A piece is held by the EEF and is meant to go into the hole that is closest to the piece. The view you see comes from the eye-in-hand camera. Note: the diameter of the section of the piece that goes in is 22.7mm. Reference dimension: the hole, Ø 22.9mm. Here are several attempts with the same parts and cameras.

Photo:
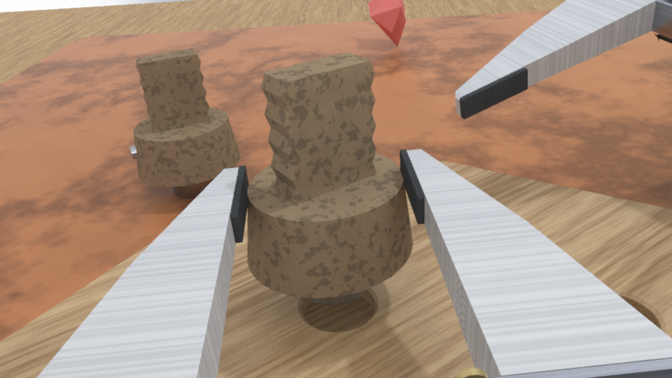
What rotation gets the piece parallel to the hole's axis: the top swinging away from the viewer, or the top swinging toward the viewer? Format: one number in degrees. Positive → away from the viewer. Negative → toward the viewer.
-0.5

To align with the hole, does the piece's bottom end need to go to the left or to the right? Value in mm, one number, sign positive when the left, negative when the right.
-1

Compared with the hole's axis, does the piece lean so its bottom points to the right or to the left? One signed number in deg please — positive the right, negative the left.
-0.8

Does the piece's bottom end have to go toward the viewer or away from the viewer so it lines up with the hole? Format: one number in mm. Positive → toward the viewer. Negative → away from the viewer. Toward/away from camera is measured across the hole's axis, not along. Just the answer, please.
+3

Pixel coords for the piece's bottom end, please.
[333, 282]

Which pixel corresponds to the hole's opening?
[338, 303]

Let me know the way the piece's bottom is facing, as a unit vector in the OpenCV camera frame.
[0.05, 0.87, 0.48]

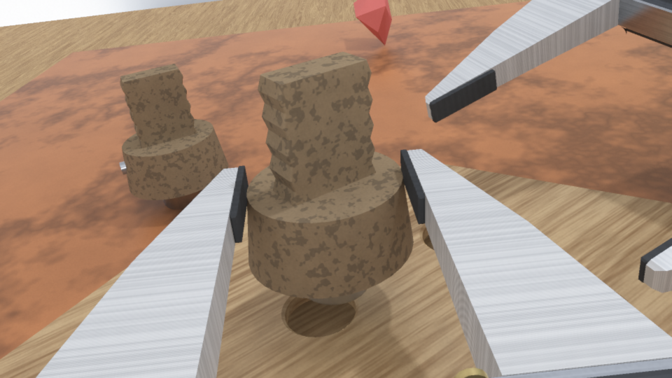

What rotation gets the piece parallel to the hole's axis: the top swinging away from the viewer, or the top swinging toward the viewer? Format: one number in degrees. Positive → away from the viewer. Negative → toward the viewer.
0.0

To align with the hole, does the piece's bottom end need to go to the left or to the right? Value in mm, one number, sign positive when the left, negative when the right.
+6

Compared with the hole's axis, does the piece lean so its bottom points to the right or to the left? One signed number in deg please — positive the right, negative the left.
-2.5

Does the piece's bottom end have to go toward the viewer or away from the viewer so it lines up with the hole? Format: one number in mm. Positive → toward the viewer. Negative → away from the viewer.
-1

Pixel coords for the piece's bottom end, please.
[334, 281]

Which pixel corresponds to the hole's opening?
[320, 308]

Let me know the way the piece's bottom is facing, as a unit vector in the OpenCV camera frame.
[0.08, 0.87, 0.50]

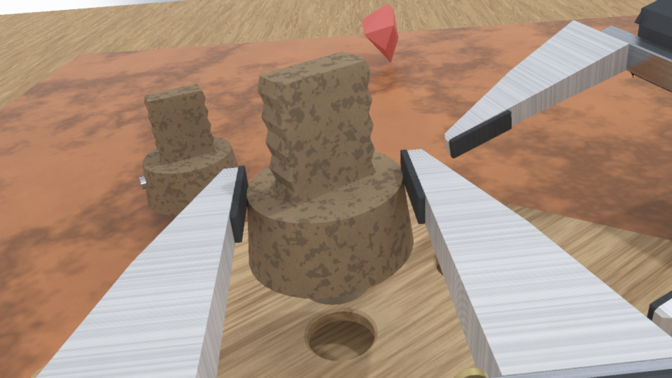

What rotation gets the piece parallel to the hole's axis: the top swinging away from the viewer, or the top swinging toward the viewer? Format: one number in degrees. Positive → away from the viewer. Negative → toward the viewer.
0.0

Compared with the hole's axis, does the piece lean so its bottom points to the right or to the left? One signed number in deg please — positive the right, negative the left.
0.0

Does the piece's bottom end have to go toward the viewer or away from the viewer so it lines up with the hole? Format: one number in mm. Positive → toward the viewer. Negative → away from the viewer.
-4

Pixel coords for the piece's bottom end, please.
[335, 281]

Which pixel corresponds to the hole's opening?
[340, 332]

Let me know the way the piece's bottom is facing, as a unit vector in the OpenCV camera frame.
[0.08, 0.86, 0.50]

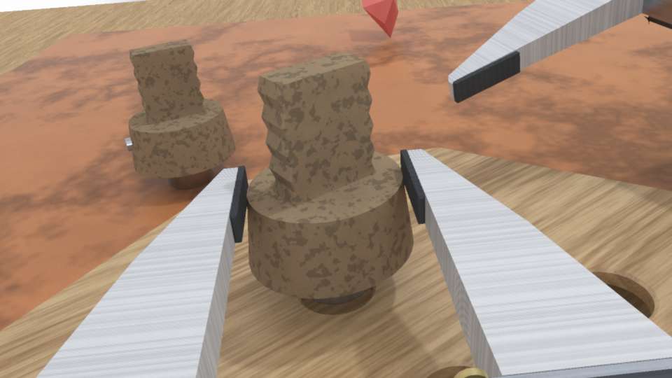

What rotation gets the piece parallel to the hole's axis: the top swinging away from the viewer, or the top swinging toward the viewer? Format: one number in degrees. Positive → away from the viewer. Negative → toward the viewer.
0.0

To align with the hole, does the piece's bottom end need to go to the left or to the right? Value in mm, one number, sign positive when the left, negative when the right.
0

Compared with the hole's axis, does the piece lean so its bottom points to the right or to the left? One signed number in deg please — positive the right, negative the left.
0.0

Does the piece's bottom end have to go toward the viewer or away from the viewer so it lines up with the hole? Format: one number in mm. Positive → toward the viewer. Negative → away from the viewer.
0

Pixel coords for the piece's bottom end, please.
[335, 281]

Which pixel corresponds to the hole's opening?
[335, 287]

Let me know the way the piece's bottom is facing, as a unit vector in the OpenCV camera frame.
[0.08, 0.86, 0.50]

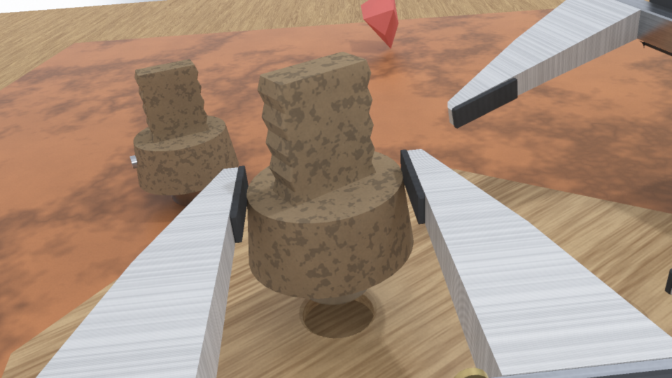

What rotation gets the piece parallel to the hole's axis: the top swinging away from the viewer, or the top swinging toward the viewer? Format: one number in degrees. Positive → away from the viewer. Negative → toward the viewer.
0.0

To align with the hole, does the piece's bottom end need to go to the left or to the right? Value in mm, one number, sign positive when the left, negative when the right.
0

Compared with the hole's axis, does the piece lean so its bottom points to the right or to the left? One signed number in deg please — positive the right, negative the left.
0.0

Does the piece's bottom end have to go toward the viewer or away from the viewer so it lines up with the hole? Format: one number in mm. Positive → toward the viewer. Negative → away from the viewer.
0

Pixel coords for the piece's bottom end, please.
[335, 281]

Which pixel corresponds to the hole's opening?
[338, 309]

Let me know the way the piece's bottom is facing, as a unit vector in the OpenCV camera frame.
[0.08, 0.86, 0.50]

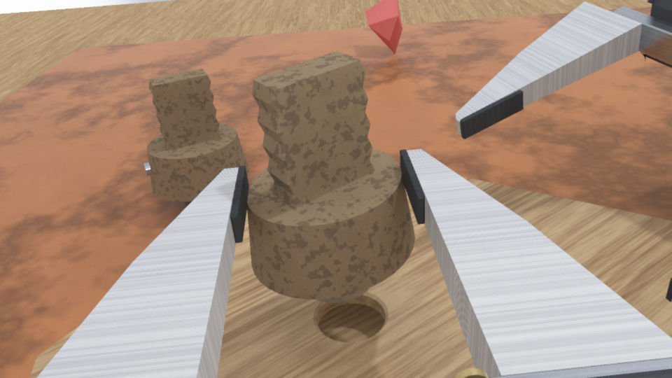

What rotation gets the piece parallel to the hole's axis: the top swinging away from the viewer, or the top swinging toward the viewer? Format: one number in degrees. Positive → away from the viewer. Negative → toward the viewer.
+1.5

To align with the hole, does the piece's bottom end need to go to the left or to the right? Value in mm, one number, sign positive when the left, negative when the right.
-3

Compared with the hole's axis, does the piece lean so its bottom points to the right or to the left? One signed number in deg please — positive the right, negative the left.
+2.2

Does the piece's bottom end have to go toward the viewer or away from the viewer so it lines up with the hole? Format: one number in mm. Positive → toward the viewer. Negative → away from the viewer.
-3

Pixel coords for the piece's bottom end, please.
[338, 278]

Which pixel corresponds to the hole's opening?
[350, 314]

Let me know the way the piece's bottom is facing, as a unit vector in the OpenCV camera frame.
[0.11, 0.85, 0.52]

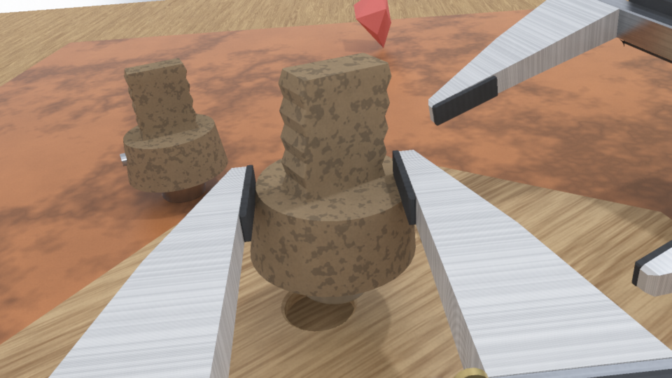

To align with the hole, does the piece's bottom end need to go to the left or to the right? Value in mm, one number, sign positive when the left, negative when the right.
+5

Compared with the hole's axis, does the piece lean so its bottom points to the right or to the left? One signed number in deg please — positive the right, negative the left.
-5.2

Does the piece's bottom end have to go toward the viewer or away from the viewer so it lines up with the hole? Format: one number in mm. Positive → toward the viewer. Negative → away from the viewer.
-4

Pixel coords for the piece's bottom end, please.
[333, 280]

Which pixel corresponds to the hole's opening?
[319, 303]

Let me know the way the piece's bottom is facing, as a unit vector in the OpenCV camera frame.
[-0.01, 0.87, 0.50]

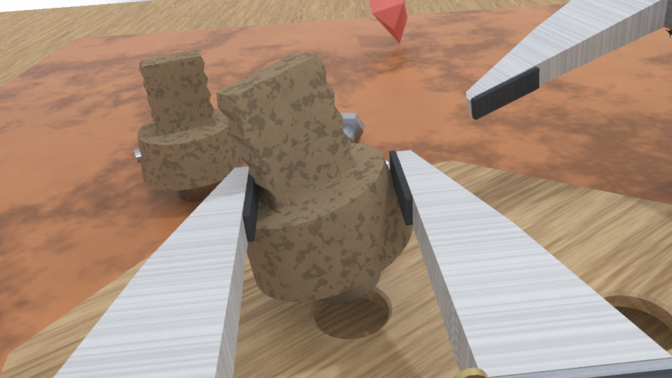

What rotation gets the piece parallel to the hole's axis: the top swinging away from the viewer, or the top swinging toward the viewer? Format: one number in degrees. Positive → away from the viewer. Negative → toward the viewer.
-1.8

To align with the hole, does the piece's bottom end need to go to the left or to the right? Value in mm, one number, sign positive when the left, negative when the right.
-1

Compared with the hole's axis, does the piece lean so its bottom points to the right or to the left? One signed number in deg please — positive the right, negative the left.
+13.0

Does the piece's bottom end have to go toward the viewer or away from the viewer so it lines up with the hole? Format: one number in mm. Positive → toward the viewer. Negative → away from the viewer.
+5

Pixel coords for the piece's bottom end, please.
[346, 279]

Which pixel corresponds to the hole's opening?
[351, 309]

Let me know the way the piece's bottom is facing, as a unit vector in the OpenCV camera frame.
[0.30, 0.84, 0.46]
